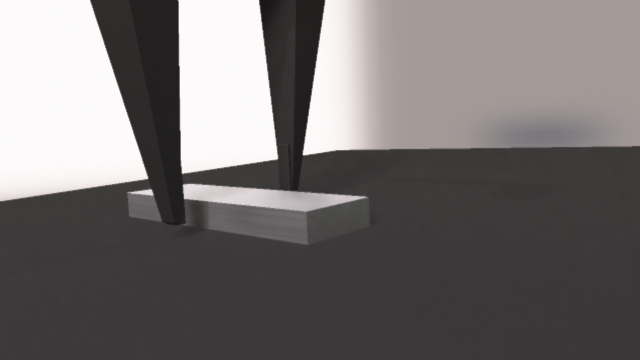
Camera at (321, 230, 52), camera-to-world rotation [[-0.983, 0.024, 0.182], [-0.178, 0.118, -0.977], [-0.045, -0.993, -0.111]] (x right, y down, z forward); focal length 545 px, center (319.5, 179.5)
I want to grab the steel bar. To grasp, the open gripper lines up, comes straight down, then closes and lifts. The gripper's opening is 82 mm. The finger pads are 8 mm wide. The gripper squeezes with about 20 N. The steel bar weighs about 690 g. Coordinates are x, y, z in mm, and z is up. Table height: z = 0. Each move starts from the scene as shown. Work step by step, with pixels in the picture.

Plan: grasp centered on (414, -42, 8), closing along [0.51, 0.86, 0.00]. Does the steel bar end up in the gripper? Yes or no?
Open fingertips: (177, 219) and (296, 195)
Their height above the table: 8 mm
Way in: clear.
The fingers overlap it by 6 mm from their tips.
Width at the pads: 43 mm
Once gripped, the pads press on it head-on.
Weight: about 690 g
Center of mass: (236, 207), 4 mm horizontally from the middle of where it's gripped
The pads can hold that.
Answer: Yes

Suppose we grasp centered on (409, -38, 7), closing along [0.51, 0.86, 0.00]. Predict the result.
Open fingertips: (183, 222) and (303, 197)
Their height above the table: 7 mm
Way in: clear.
The fingers overlap it by 7 mm from their tips.
Width at the pads: 43 mm
Once gripped, the pads press on it head-on.
Weight: about 690 g
Center of mass: (236, 207), 10 mm horizontally from the middle of where it's gripped
The pads can hold that.
Answer: It's held firmly, and lifts cleanly.

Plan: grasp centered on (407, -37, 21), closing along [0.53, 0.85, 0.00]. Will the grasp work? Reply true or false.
Open fingertips: (184, 192) and (307, 174)
Their height above the table: 21 mm
Way in: clear.
Between the pads: nothing. They close 7 mm short of it.
Answer: false
